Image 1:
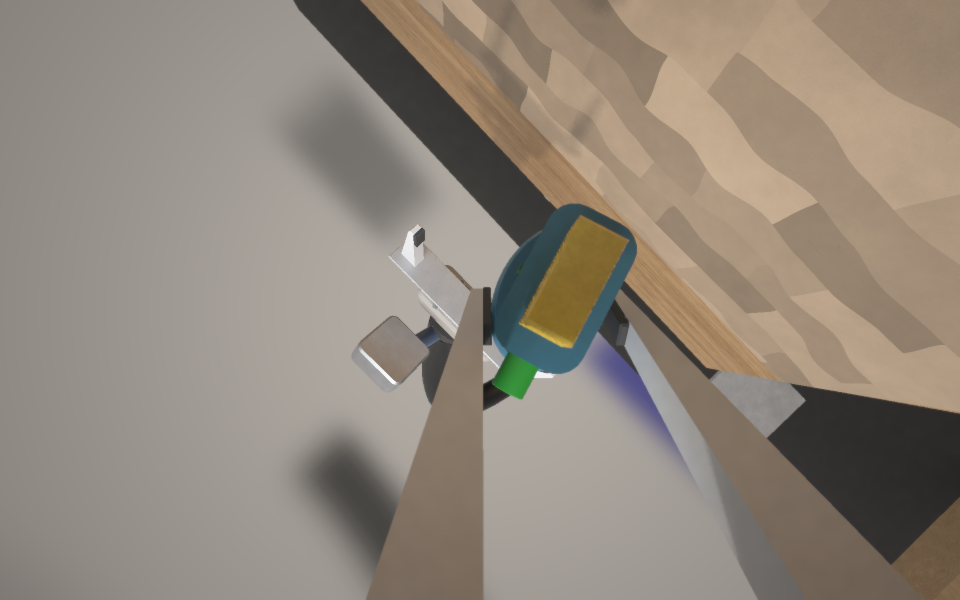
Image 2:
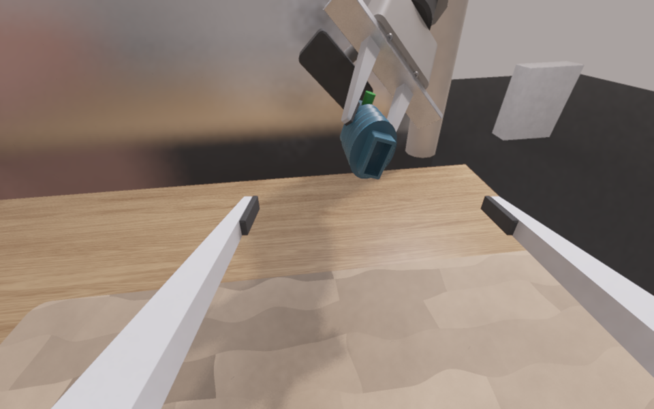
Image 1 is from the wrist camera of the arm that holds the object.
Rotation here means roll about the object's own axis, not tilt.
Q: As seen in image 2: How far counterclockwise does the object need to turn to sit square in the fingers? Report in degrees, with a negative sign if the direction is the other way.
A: -29
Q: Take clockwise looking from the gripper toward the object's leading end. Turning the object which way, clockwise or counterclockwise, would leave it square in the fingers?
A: Counterclockwise
